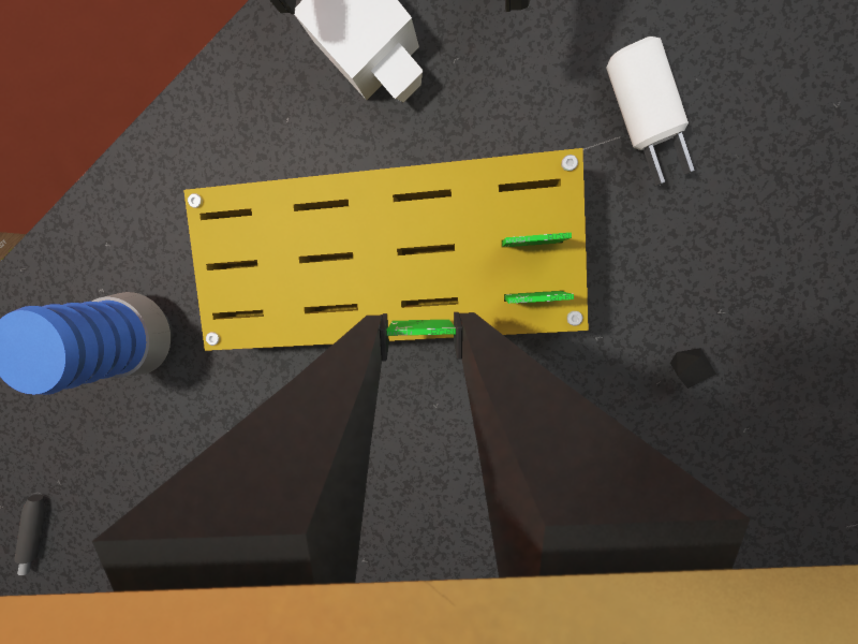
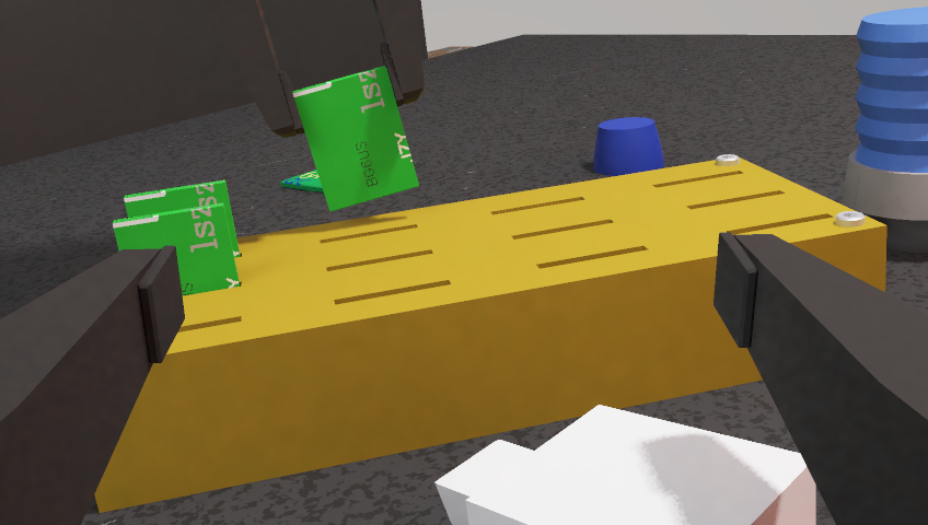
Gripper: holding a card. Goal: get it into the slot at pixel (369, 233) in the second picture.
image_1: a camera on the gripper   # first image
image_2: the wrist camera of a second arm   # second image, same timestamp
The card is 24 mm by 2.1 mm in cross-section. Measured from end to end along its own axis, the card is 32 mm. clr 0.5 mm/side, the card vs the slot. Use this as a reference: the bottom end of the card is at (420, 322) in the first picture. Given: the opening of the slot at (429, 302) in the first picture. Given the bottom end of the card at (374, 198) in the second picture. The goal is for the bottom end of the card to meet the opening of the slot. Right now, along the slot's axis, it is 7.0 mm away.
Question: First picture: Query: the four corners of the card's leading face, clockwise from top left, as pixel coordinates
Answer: (392, 320), (449, 319), (449, 324), (392, 325)

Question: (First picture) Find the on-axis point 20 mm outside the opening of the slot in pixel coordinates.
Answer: (423, 306)

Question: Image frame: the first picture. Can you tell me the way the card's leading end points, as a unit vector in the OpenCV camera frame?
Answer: [-0.02, -0.11, 0.99]

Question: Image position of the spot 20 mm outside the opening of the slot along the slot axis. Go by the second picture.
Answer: (357, 157)

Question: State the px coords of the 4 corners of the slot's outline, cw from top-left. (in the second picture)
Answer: (319, 240), (416, 224), (418, 227), (320, 243)

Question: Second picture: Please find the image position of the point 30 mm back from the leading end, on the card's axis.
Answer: (341, 86)

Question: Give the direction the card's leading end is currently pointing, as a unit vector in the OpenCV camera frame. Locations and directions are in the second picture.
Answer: [0.24, 0.91, 0.35]

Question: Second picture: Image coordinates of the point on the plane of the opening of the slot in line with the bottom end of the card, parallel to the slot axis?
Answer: (378, 223)

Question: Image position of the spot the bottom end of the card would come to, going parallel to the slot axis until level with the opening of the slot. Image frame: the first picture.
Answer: (423, 320)

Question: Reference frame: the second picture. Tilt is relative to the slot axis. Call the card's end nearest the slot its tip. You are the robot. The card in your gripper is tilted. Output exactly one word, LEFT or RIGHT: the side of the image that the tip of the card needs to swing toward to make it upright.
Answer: LEFT

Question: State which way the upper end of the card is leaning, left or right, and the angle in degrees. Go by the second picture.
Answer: Left, 7.9 degrees

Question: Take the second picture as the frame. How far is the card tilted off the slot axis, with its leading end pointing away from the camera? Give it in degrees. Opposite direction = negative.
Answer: 0.7

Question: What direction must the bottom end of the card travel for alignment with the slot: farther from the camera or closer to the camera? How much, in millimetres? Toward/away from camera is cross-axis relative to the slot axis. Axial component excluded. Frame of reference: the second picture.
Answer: Closer, 7.8 mm

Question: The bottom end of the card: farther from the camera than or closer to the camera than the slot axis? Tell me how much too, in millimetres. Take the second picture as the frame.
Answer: Farther, 7.8 mm

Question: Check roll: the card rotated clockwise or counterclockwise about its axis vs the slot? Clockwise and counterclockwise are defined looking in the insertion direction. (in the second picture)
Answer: Clockwise

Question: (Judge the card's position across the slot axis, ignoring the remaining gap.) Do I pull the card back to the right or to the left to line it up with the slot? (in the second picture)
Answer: left

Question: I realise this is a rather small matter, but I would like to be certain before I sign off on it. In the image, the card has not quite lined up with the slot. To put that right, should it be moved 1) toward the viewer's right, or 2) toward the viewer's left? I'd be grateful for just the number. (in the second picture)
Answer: 2

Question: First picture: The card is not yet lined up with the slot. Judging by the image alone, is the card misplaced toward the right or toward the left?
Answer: Toward the left

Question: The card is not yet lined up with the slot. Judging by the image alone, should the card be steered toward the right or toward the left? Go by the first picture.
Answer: Toward the right
